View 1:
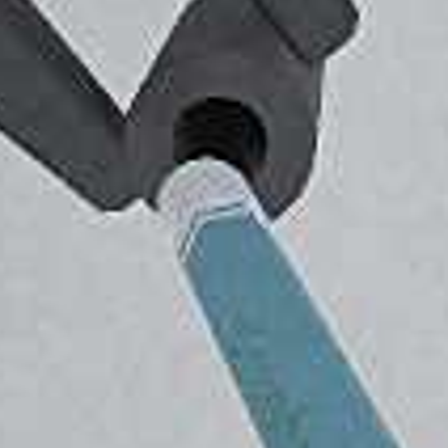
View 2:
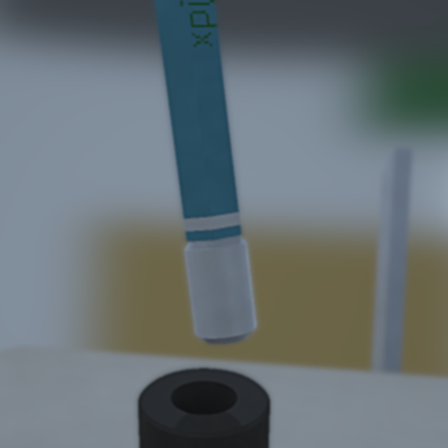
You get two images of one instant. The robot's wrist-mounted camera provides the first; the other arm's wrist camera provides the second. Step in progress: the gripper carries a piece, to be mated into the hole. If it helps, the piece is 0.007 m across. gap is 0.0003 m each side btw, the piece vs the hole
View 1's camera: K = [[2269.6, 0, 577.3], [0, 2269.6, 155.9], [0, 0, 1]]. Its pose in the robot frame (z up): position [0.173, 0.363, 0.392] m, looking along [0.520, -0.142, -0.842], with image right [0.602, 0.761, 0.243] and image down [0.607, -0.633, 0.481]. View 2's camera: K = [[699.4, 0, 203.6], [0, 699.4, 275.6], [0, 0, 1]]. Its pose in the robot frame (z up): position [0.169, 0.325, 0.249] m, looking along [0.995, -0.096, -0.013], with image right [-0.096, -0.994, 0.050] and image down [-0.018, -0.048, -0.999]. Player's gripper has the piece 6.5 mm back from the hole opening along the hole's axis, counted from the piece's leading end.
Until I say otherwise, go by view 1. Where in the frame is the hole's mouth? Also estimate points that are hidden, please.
[219, 144]
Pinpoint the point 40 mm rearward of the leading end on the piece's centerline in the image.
[301, 391]
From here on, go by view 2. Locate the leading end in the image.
[226, 338]
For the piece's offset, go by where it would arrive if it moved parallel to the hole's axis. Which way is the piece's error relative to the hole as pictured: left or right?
Right
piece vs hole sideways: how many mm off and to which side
2.5 mm, right
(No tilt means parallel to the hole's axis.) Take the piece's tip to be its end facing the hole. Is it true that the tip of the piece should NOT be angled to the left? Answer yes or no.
no
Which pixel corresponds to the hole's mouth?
[204, 397]
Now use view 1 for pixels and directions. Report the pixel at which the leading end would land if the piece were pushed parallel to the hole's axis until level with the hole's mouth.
[208, 181]
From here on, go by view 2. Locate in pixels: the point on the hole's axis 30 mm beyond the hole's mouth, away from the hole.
[204, 130]
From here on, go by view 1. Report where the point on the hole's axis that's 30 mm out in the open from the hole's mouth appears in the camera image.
[190, 234]
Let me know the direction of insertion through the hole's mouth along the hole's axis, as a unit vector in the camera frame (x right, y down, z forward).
[-0.09, -0.20, 0.97]
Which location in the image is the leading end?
[202, 199]
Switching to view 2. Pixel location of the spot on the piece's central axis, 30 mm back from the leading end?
[192, 65]
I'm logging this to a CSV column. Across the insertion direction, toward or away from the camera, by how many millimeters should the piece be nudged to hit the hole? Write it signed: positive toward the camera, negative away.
1.9
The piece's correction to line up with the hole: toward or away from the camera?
Toward
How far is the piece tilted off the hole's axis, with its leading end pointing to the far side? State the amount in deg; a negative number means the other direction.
-11
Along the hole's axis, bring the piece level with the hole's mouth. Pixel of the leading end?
[226, 389]
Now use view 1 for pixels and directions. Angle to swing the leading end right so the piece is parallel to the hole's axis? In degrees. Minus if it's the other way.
+12
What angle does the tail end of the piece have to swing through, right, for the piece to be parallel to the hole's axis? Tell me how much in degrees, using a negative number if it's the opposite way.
-12
